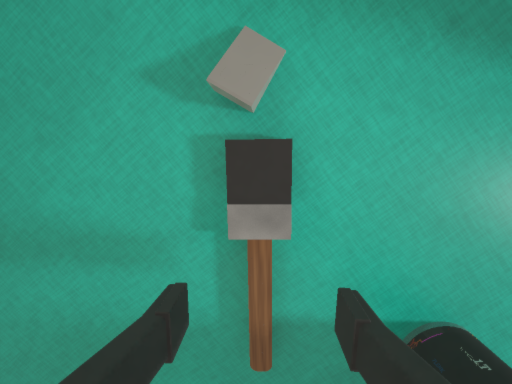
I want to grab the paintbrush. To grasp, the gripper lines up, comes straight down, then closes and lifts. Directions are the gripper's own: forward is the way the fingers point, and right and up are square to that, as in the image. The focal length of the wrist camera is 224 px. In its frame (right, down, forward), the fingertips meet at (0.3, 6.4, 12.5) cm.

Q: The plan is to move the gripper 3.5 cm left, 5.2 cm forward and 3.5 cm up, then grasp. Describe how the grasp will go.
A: A finger hits the paintbrush on the way in.
